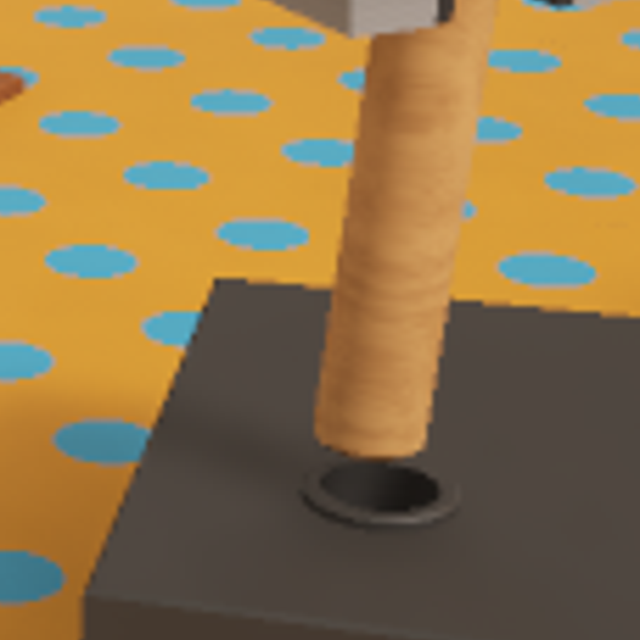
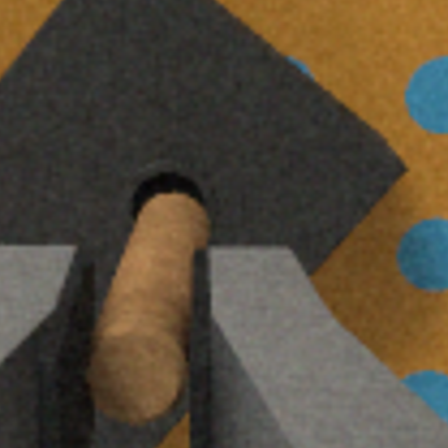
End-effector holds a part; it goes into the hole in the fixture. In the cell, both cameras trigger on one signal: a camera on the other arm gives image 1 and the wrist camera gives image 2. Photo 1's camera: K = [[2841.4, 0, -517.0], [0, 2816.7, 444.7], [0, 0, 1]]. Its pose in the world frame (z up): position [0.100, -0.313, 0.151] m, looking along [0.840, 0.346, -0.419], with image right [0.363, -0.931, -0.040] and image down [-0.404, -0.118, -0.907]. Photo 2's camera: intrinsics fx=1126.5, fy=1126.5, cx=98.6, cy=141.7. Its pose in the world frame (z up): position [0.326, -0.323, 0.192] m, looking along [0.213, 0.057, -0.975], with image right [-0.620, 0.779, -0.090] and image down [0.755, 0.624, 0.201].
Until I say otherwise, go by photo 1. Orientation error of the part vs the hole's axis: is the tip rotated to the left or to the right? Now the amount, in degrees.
3° left
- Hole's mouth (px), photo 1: (380, 486)
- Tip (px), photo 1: (367, 441)
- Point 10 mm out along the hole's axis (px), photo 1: (390, 393)
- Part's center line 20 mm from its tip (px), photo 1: (397, 252)
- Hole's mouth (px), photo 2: (168, 208)
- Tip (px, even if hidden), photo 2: (173, 226)
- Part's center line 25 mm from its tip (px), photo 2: (160, 275)
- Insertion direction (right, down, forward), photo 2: [0.09, -0.20, 0.98]
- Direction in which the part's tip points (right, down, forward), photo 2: [0.13, -0.18, 0.98]
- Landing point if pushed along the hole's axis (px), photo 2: (174, 218)
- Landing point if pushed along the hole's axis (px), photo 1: (363, 481)
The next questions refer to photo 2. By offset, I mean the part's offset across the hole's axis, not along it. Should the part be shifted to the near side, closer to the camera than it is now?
Yes
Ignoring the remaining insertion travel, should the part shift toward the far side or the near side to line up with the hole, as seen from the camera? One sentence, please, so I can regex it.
It should shift toward the near side.
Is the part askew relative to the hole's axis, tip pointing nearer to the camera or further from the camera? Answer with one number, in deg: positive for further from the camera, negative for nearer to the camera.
1
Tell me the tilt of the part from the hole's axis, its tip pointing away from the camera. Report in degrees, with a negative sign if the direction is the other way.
1
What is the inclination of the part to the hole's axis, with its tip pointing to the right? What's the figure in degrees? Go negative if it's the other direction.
2
